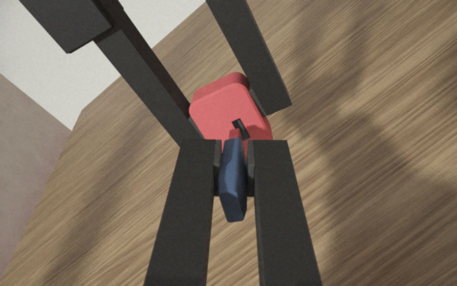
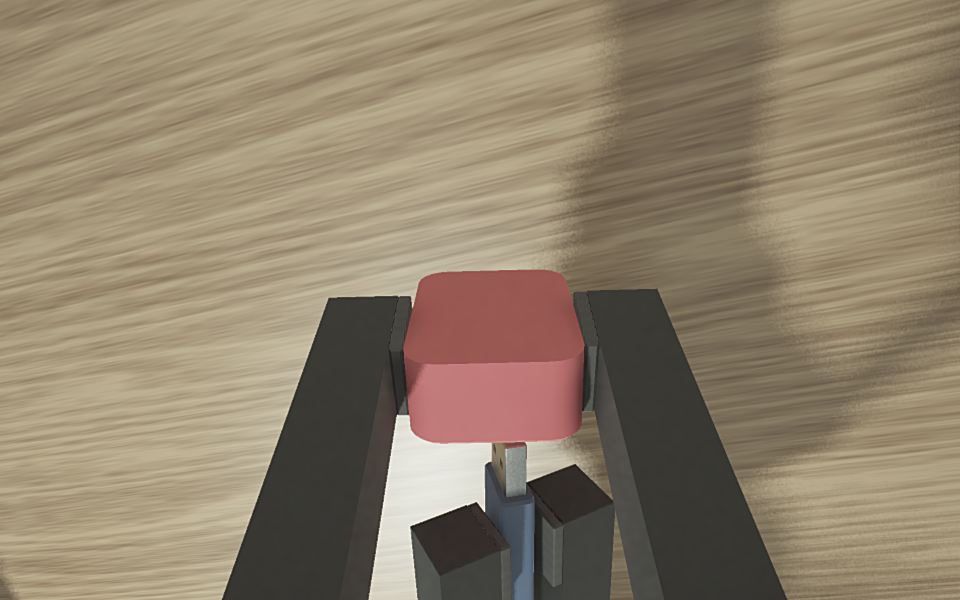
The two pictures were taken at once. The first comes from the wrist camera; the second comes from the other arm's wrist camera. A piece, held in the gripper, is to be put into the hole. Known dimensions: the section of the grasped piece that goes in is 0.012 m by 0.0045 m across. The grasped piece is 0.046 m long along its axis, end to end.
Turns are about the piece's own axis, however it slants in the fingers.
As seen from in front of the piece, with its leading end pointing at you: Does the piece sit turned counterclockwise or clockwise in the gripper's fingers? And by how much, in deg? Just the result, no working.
clockwise, 14°
